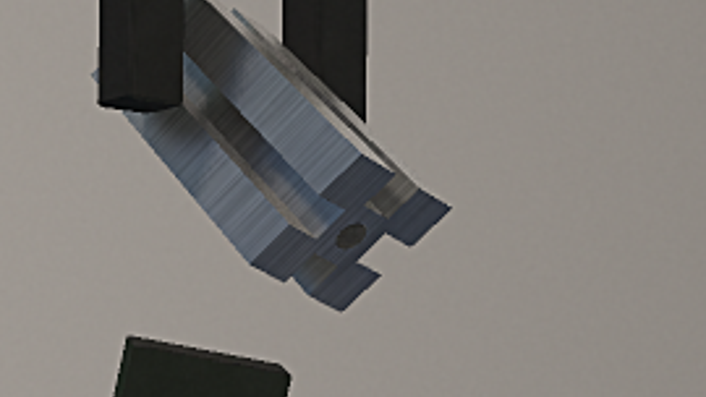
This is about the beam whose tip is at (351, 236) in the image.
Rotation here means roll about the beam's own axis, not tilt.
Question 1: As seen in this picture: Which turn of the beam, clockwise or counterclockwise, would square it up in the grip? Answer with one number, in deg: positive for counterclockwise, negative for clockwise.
18
